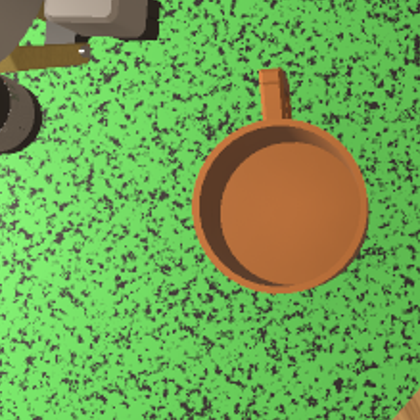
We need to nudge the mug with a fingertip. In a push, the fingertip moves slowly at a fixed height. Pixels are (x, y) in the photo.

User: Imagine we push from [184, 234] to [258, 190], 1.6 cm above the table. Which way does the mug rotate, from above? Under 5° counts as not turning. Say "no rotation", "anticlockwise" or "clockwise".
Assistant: clockwise

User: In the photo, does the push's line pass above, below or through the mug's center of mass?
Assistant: Above it

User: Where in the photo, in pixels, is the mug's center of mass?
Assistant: [286, 199]
